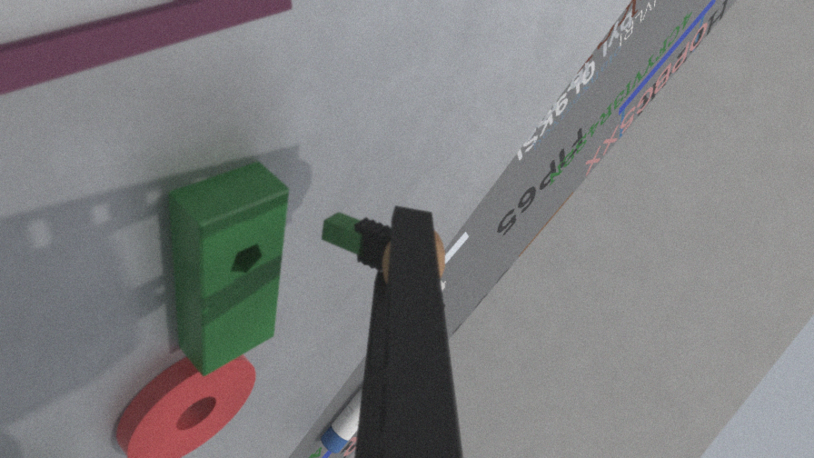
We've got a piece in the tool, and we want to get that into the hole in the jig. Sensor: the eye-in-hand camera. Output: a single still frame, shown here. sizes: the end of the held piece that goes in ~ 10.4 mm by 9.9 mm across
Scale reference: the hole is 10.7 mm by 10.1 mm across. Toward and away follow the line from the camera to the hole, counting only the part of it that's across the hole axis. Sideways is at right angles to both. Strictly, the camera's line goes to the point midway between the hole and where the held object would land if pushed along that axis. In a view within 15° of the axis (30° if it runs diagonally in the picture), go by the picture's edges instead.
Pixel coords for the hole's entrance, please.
(246, 259)
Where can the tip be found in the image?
(331, 227)
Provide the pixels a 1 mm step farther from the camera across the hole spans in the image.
2.0
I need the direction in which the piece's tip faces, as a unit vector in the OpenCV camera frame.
[-0.80, -0.29, 0.53]
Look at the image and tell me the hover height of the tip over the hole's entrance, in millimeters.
2 mm
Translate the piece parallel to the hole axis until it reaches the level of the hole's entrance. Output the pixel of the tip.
(328, 224)
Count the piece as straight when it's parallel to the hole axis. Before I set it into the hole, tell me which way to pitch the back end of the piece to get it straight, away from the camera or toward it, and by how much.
Away from the camera by 12°
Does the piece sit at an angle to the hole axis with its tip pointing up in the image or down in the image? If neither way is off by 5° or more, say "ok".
down
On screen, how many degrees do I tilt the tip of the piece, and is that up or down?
14°, up
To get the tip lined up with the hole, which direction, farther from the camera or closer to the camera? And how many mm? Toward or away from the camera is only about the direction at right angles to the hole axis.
closer, 18 mm
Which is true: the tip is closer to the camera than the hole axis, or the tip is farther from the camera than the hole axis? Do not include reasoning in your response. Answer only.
farther
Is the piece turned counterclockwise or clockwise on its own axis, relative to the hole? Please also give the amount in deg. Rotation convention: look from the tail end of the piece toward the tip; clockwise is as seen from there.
counterclockwise, 1°
